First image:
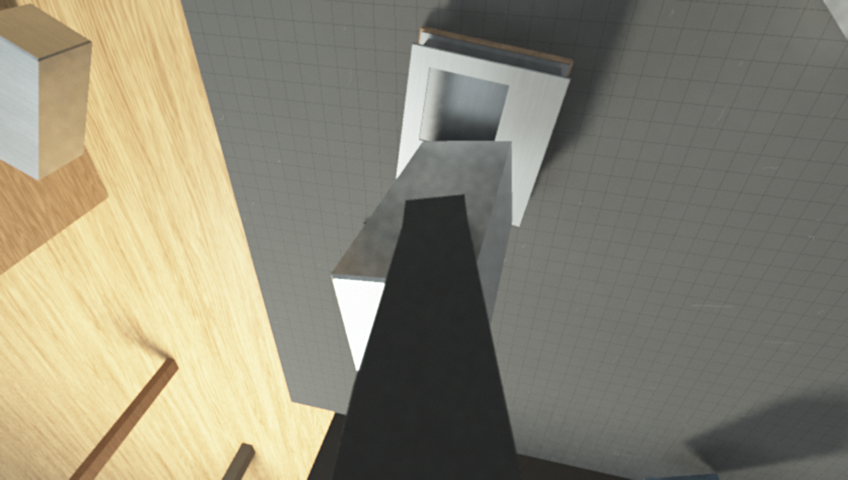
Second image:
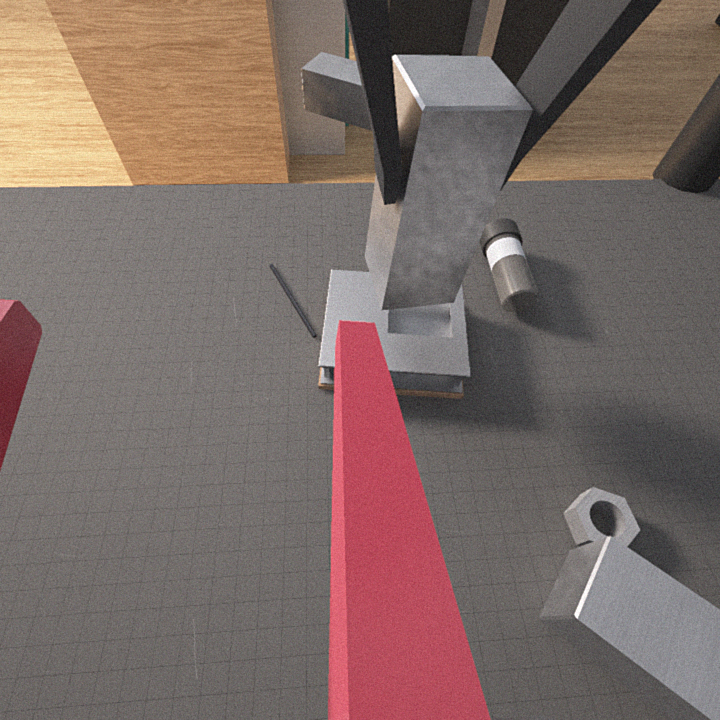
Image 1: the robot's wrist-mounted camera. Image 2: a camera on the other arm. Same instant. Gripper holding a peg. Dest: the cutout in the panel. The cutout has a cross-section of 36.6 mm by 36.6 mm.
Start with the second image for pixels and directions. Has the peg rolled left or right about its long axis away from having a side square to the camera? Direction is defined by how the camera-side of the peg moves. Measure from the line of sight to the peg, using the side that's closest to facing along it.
right
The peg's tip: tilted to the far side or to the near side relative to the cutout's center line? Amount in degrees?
near side, 3°
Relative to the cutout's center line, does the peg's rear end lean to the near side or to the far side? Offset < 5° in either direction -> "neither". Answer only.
neither
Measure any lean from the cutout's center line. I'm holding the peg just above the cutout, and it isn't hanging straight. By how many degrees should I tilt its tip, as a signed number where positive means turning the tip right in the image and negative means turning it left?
3°
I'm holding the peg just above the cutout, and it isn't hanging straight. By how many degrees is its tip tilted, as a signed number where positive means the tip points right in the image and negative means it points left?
-3°
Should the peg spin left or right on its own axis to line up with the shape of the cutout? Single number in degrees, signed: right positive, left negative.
-15
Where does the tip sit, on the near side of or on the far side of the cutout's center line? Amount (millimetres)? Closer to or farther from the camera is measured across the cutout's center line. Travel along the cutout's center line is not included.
near side, 14 mm
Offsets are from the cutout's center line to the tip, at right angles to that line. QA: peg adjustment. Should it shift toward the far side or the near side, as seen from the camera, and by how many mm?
Far side, 14 mm
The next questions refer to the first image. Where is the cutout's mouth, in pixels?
(461, 114)
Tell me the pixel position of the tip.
(468, 181)
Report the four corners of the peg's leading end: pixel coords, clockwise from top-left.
(425, 142), (509, 142), (510, 217), (433, 214)
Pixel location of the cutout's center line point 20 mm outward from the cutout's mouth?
(453, 132)
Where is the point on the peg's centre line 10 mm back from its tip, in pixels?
(464, 192)
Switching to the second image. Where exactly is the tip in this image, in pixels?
(407, 280)
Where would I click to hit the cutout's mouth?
(419, 309)
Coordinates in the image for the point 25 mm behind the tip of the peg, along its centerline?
(417, 241)
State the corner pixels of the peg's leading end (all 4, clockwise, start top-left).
(366, 259), (429, 254), (450, 302), (382, 309)
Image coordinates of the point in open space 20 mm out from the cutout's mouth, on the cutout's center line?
(424, 286)
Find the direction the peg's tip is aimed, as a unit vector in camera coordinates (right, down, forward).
[-0.10, 0.57, 0.82]
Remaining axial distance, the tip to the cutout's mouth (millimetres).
37 mm
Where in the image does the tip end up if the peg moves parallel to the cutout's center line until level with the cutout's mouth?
(399, 324)
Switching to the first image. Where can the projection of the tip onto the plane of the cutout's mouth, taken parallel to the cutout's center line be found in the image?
(480, 142)
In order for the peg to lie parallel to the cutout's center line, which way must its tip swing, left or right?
left
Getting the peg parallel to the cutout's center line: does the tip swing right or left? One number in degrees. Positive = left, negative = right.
3
